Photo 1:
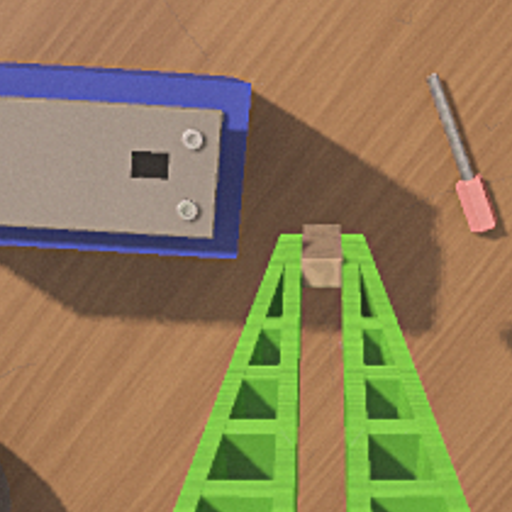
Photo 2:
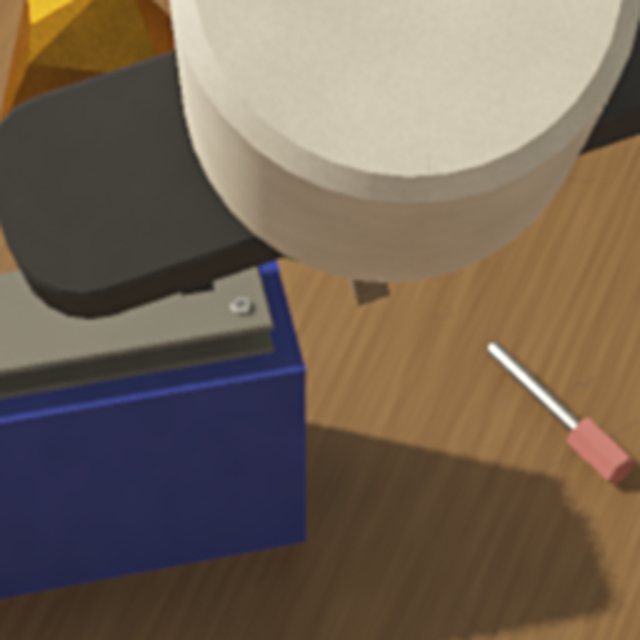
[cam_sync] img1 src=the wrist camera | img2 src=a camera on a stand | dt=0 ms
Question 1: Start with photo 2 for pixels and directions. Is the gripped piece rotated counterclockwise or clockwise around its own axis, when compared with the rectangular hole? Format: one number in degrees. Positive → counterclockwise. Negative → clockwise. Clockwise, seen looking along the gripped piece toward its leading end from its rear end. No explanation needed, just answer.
6
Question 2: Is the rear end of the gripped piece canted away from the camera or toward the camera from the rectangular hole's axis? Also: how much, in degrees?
Can't tell exactly from this view: somewhere between 24° toward and 5° away. A closer look or another angle would help.
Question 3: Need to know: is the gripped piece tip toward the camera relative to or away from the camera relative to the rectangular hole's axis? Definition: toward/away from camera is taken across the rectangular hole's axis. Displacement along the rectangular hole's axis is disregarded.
toward
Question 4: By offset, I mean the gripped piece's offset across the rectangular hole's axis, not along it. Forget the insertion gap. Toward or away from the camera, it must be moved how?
Away from the camera
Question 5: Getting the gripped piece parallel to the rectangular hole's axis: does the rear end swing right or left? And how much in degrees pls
Hard to tell from this view: probably between 1° left and 27° right. I'd look again from closer, or from another side.
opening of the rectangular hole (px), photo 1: (150, 165)
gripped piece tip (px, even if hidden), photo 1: (321, 236)
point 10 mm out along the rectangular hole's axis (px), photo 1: (148, 171)
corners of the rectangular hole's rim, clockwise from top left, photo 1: (132, 150), (169, 152), (167, 180), (130, 177)
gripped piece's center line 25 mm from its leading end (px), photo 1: (321, 267)
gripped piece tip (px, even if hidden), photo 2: (370, 292)
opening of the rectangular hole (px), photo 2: (196, 283)
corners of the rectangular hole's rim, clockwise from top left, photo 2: (177, 276), (211, 270), (216, 290), (181, 296)
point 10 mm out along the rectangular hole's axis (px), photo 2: (195, 253)
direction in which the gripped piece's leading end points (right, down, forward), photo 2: [0.06, 0.51, 0.86]
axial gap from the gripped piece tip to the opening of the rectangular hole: 2.0 mm
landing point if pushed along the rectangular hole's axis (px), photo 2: (370, 298)
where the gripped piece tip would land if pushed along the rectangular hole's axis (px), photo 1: (320, 234)
